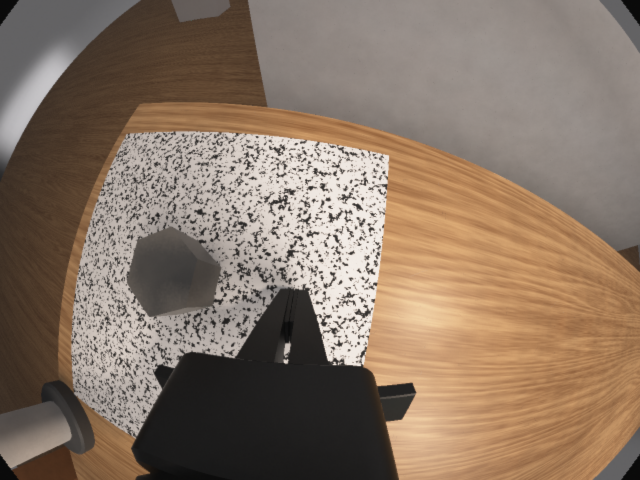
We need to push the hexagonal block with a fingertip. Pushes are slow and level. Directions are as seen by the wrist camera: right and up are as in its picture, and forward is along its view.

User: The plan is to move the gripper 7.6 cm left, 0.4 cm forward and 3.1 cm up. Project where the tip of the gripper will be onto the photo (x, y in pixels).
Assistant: (186, 247)

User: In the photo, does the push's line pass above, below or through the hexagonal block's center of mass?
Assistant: Above it

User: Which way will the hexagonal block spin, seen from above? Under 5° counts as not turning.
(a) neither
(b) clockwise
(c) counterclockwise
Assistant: c

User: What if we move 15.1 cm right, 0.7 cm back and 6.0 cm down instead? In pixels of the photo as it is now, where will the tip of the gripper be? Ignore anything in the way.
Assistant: (493, 362)
